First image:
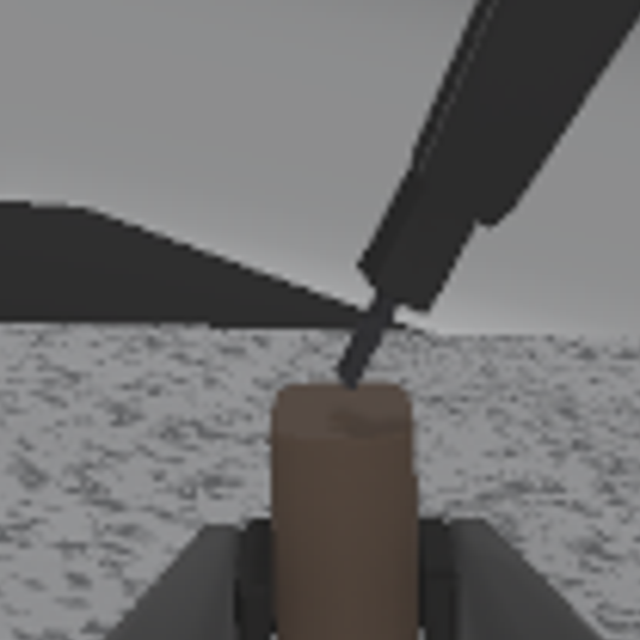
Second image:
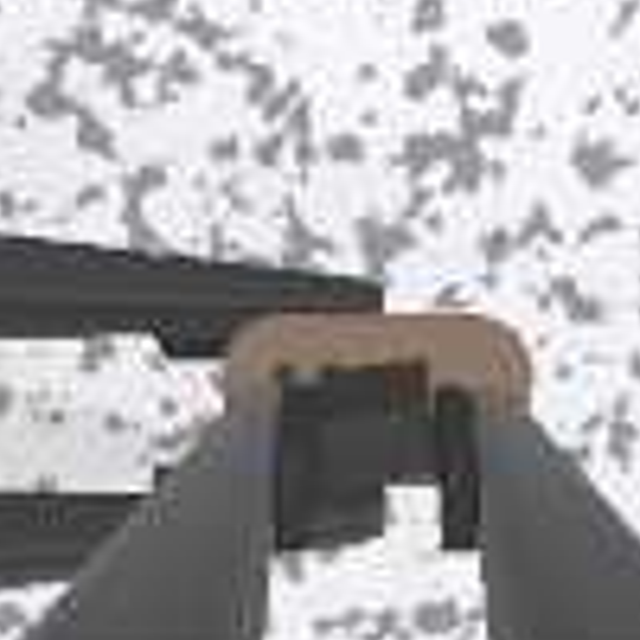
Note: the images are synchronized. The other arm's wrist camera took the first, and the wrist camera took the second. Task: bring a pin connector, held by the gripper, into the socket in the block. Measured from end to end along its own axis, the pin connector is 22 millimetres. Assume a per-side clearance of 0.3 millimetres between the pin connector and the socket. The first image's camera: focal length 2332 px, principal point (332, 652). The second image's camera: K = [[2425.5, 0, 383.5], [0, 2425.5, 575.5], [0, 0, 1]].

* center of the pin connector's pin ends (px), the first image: (343, 381)
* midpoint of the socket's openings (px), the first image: (341, 421)
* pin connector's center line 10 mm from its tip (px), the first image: (409, 256)
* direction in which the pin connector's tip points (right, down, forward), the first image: [-0.46, 0.85, 0.24]
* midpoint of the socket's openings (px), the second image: (306, 374)
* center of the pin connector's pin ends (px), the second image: (376, 370)
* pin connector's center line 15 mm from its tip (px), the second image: (376, 421)
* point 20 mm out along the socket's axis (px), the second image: (296, 297)
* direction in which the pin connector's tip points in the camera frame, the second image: [0.00, -0.32, 0.95]
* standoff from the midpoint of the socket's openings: 2 mm
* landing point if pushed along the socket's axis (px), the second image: (376, 377)
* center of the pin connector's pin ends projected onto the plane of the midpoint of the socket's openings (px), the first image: (344, 407)

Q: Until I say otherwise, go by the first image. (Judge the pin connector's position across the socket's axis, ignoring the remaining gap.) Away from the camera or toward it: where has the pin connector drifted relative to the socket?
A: Away from it

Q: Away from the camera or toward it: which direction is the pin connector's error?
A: Away from the camera.

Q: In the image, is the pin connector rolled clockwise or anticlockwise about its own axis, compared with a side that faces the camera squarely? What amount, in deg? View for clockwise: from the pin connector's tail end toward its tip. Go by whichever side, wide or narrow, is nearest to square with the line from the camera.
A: Can't tell exactly from this view: somewhere between 3 degrees anticlockwise and 48 degrees anticlockwise. A closer look or another angle would help.

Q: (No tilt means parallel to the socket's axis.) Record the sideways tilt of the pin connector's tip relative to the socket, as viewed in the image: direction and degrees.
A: Left, 29°

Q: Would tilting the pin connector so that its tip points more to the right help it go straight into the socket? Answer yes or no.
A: yes

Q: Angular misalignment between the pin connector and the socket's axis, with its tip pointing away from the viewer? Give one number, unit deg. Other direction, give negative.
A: -1

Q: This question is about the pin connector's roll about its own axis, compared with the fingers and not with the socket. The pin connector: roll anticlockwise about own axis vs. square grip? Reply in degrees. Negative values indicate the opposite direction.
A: +7
